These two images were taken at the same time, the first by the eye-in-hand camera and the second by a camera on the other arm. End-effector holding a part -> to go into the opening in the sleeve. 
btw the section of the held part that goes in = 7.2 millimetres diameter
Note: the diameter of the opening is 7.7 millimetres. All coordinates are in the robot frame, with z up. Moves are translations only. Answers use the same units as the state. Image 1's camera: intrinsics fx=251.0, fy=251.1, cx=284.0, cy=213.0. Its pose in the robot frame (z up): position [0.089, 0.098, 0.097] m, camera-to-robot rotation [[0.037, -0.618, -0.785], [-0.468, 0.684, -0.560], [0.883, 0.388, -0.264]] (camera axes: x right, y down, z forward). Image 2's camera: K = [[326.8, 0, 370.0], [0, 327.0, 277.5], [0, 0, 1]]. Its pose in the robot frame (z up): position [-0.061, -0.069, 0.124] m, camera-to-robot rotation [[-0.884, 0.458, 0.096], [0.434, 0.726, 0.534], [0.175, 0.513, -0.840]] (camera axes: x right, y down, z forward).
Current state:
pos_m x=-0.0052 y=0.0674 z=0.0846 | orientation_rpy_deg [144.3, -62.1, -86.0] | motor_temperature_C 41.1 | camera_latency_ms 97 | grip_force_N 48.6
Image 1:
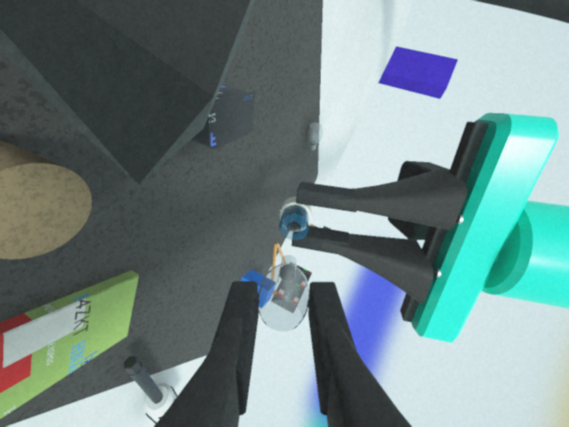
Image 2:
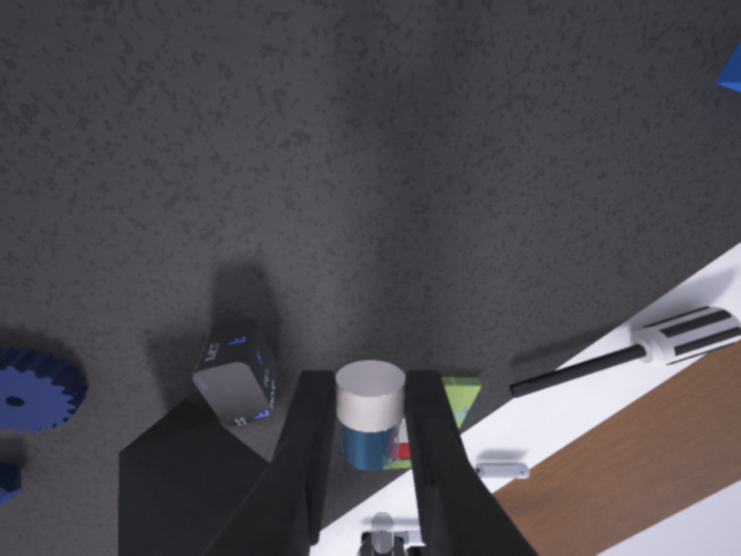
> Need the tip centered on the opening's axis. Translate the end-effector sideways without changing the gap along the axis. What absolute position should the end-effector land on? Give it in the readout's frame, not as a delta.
x=-0.0017 y=0.0656 z=0.0841
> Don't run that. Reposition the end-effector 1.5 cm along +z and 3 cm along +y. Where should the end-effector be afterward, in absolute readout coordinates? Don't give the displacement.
x=-0.0052 y=0.0974 z=0.0996
